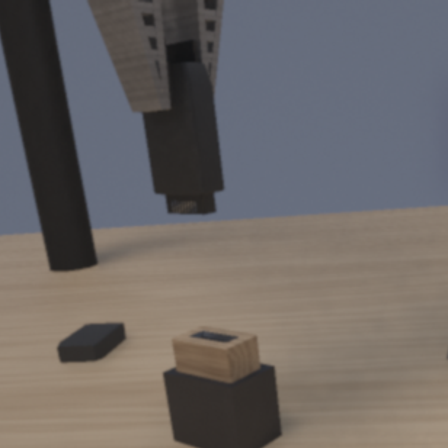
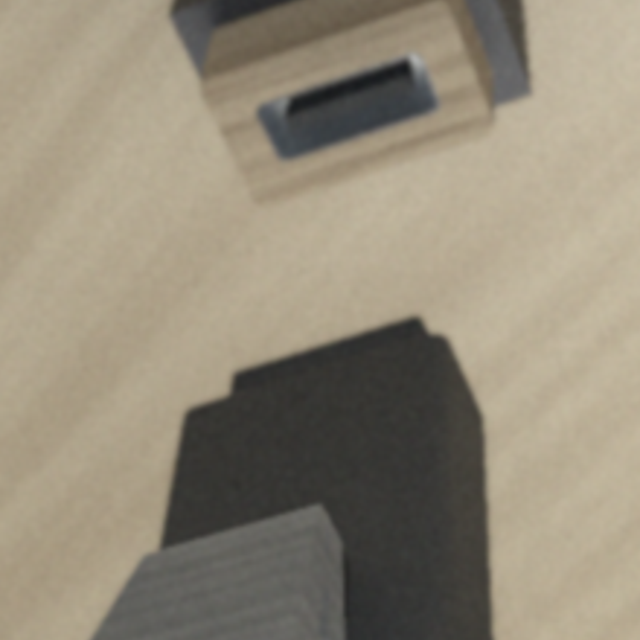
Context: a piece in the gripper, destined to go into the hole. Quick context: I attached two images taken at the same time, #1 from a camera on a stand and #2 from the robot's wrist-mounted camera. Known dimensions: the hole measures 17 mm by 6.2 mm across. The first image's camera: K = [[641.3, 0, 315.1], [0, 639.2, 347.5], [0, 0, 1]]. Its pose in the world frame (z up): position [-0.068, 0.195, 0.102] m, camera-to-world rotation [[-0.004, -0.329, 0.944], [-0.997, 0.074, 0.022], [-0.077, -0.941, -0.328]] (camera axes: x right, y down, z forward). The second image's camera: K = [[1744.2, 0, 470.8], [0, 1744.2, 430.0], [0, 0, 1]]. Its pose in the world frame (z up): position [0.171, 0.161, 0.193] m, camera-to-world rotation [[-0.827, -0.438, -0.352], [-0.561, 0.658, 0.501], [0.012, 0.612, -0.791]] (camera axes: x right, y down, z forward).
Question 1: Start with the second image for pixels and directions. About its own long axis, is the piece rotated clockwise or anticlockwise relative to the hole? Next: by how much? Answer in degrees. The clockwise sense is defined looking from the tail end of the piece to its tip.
0°
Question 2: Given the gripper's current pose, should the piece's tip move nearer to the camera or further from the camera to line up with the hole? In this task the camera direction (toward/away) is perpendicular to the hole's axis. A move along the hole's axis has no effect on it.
Nearer
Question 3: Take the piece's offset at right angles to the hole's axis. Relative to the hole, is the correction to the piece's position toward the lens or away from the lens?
Toward the lens
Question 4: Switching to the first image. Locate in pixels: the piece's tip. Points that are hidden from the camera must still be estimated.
(191, 213)
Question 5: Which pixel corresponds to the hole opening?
(213, 336)
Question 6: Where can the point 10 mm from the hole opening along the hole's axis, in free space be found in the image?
(209, 307)
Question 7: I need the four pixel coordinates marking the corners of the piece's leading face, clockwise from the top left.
(166, 213), (180, 211), (217, 212), (204, 215)
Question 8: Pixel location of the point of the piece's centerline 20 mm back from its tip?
(182, 145)
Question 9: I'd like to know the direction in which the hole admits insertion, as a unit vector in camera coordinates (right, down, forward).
[0.08, 0.94, 0.33]
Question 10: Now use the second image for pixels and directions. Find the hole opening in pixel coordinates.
(348, 108)
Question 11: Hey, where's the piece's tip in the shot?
(337, 369)
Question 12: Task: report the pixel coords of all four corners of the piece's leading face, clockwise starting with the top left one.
(229, 371), (420, 311), (445, 367), (258, 424)
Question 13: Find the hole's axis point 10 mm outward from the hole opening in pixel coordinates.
(343, 158)
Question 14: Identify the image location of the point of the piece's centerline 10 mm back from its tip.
(332, 445)
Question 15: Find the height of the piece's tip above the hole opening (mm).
41
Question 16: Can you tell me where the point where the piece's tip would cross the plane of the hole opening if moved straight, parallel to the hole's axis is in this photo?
(357, 127)
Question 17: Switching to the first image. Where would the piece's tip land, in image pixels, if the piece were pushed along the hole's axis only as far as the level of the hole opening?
(209, 338)
